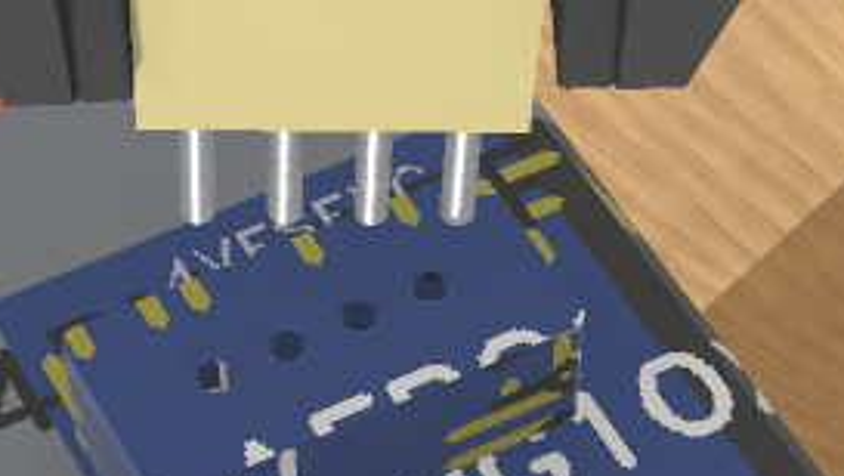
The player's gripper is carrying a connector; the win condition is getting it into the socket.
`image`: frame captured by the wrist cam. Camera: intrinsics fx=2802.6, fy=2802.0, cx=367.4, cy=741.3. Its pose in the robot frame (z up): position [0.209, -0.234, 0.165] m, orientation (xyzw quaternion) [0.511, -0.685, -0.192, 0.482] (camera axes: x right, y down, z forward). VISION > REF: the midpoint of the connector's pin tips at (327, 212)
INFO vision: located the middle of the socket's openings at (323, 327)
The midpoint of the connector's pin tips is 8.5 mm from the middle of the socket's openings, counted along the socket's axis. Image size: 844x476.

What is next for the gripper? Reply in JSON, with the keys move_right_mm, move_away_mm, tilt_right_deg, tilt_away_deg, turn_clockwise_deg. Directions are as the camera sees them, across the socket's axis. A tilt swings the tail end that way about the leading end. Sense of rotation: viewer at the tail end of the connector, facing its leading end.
{"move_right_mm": -0.4, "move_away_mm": 1.0, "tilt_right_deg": -3, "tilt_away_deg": -1, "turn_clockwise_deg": -26}
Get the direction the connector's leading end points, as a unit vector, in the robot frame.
[-1.00, 0.06, 0.00]
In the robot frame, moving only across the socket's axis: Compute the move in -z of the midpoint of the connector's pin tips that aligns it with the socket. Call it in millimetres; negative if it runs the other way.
+1.1
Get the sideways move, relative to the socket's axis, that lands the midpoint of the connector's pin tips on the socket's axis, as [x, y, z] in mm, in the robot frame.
[0.0, -0.1, -1.1]
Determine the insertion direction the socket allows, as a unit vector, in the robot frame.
[-1.00, 0.00, 0.00]
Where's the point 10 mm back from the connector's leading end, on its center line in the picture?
(334, 27)
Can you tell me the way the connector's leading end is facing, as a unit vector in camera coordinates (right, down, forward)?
[-0.04, 0.54, 0.84]
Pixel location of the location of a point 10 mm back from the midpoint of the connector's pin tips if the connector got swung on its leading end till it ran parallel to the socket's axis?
(321, 32)
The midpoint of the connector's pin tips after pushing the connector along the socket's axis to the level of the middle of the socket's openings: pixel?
(332, 346)
